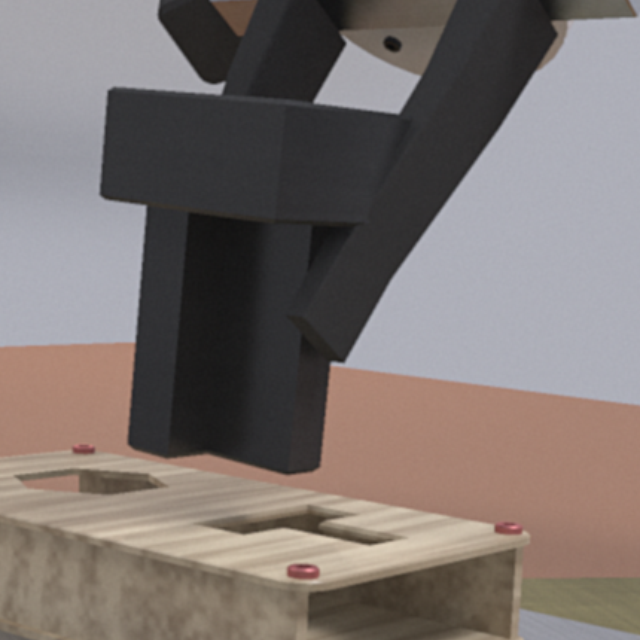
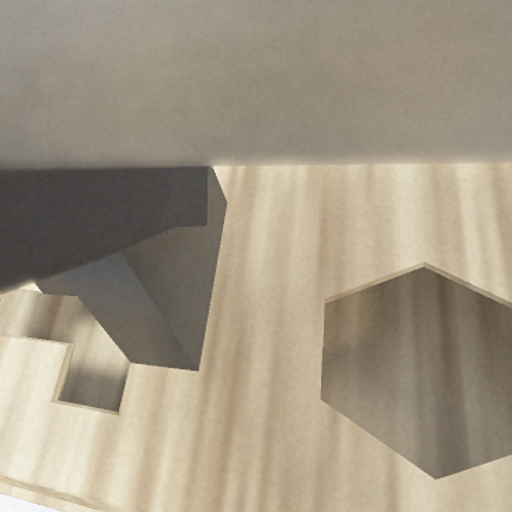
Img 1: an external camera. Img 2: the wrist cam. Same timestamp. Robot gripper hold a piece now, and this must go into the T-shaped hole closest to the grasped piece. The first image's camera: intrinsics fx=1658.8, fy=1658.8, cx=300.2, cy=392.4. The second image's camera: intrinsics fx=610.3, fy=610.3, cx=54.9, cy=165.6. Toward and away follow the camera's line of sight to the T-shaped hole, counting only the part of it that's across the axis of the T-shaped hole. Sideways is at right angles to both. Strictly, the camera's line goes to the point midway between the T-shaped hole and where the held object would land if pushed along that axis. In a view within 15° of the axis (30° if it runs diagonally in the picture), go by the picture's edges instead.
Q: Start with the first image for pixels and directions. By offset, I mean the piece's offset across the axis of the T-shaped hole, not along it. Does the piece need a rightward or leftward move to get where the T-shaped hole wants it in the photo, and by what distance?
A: Rightward, 17.6 mm

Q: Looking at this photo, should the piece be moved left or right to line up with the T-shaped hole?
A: It should be moved right.

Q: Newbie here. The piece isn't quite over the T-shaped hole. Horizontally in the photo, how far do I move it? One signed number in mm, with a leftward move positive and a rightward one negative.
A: -17.6 mm

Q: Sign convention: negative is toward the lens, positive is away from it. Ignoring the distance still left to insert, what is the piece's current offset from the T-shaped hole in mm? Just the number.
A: 10.0

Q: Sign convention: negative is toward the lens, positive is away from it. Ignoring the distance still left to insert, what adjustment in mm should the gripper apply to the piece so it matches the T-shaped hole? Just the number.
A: -10.0

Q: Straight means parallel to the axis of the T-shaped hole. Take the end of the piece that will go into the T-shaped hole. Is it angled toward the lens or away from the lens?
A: Away from the lens

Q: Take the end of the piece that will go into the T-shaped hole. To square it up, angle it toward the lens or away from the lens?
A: Toward the lens

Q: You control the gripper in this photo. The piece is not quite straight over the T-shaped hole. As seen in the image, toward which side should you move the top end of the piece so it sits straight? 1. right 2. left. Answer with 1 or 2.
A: 2

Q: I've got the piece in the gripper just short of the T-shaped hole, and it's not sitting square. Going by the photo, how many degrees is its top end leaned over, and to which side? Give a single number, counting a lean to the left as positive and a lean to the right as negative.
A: -3°

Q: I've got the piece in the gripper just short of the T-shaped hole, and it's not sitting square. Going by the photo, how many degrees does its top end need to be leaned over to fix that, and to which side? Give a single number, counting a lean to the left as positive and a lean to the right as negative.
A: 3°
